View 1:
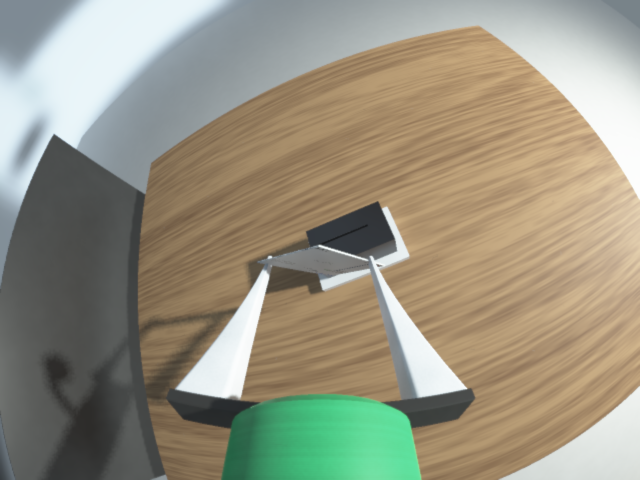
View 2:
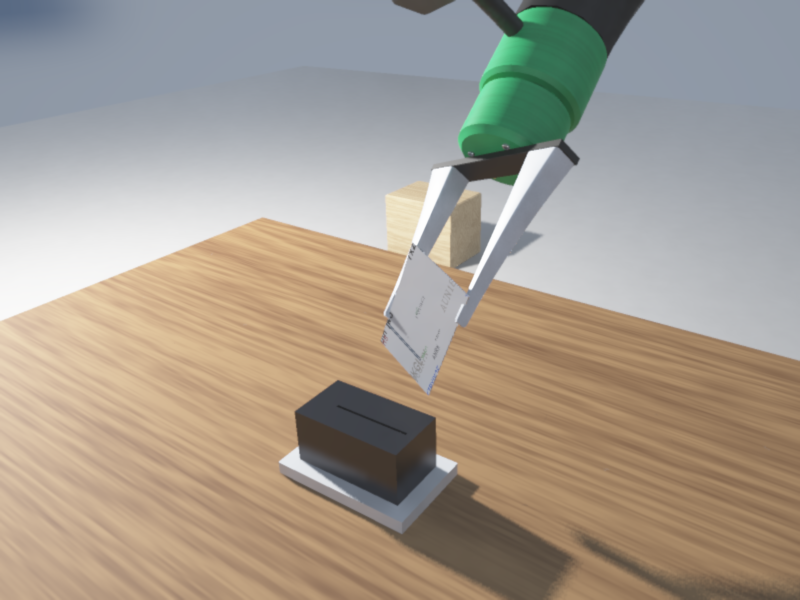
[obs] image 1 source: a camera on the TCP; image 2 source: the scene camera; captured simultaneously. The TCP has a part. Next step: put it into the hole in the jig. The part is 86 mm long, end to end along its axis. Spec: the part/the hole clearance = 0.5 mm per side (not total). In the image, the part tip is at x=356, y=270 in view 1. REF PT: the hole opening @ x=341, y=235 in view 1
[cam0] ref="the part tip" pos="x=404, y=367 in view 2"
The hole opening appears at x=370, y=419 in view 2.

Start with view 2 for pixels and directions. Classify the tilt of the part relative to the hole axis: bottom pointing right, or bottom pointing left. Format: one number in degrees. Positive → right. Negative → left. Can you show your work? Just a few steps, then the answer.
Bottom at x=404, y=367
50 mm back along its center line: x=423, y=312
If it were straight, that would be at x=401, y=300
The difference has a component of 20.9 px right
At about 1.58 px/mm, that's 20.9 / 1.58 = 13.2 mm
Its tail end leans asin(13.2 / 50) = 15° that way, so its bottom points left
So: -15

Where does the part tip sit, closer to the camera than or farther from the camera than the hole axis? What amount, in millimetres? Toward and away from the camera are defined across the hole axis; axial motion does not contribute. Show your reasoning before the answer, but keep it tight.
View 2: bottom at x=404, y=367, hole at x=370, y=419
View 1: bottom at x=356, y=270, hole at x=341, y=235
Let g be the gap along the axis, d the offset away from view 2's camera, and s the offset to the right in view 2
s ≈ 23.1 mm
In view 2 it looks 32.6 mm out along the axis: 0.81 g + 0.59 d - 0.02 s = 32.6
In view 1 it looks -32.3 mm out along the axis: 0.43 g - 0.83 d - 0.36 s = -32.3
Solving: g = 14.4 mm, d = 36.3 mm
So: 36.3 mm farther

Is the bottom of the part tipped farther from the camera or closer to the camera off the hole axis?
farther

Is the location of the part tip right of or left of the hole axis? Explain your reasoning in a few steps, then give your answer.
Bottom at x=404, y=367, hole at x=370, y=419
Gap along the axis ≈ 14.4 mm
Pushed straight in, it lands at x=404, y=385
Its miss has a component of 35.3 px right
Scale that way ≈ 1.52 px/mm
Offset = 35.3 / 1.52 = 23.2 mm
So: right

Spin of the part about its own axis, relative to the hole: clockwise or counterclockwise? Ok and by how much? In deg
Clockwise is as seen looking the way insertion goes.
16° clockwise

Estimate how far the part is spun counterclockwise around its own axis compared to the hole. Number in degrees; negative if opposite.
-16
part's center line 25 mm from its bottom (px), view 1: x=340, y=267
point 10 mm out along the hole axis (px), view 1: x=339, y=232
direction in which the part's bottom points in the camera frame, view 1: [0.62, 0.20, 0.76]
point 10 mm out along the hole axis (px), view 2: x=369, y=406
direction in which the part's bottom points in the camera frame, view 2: [-0.24, 0.75, 0.61]
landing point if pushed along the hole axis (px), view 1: x=359, y=274

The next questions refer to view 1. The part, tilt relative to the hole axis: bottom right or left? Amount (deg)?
20° right

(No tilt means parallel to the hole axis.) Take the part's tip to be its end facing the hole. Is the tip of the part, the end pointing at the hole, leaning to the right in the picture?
Yes
